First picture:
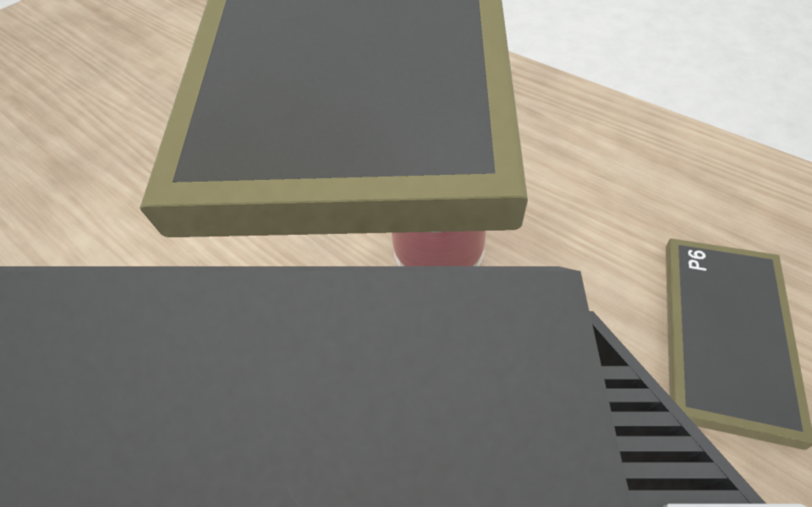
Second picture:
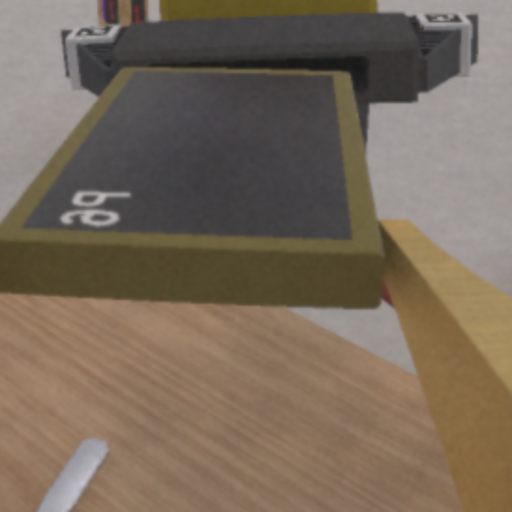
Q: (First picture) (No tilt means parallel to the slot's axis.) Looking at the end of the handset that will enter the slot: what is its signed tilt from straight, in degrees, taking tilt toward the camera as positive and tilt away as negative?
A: -3°
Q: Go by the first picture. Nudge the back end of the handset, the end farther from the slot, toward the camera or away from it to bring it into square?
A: Away from it
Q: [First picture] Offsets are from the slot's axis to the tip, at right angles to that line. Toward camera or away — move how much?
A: 3.1 mm away from the camera.
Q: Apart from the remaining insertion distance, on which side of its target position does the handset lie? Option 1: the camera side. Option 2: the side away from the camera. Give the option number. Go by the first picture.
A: 1
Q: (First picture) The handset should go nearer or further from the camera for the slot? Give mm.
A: Further, 3.1 mm.
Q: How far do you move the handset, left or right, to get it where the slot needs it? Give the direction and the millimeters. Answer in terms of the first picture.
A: 5.9 mm left
